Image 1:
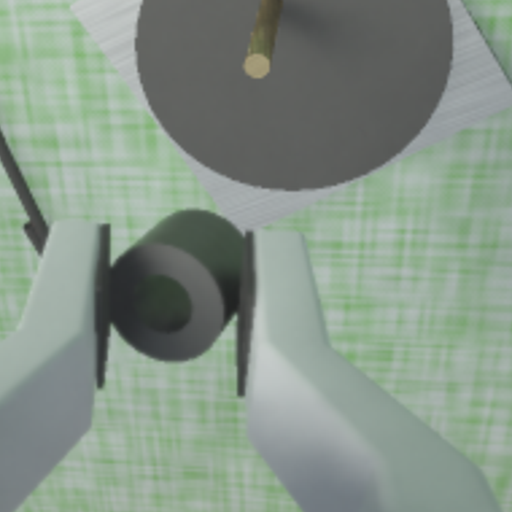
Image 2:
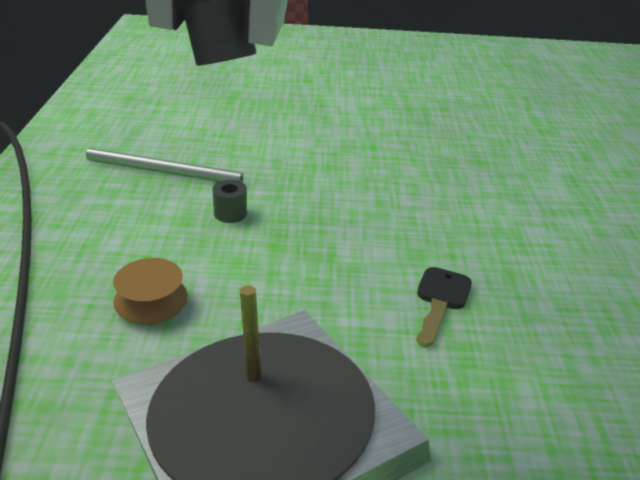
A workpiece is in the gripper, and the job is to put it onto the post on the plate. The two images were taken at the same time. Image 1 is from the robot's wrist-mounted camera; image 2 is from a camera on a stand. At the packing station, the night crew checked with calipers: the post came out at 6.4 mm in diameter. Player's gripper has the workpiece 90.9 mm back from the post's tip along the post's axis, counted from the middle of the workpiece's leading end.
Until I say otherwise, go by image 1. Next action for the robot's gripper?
Tilt the workpiece's rear end 13° right and 10° away from the camera, pivoting on its leading end. Move the workpiece 1.8 mm right. Then guide it straight on.
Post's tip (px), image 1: (257,66)
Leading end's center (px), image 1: (200,263)
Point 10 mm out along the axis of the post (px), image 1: (253,82)
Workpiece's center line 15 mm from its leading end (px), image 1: (168,297)
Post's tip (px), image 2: (247,290)
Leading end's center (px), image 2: (226,59)
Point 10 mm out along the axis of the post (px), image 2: (246,269)
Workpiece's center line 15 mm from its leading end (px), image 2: (215,11)
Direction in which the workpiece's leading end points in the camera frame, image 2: [0.19, 0.93, 0.32]
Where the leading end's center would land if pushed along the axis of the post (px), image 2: (244,288)
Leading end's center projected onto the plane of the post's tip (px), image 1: (250,61)
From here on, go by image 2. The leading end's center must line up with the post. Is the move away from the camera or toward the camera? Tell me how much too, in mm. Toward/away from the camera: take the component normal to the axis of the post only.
Toward, 1.6 mm
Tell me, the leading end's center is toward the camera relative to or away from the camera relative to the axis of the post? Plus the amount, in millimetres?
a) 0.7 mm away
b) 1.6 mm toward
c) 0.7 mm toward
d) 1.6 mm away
d
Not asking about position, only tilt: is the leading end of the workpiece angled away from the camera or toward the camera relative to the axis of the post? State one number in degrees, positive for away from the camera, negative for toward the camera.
-14
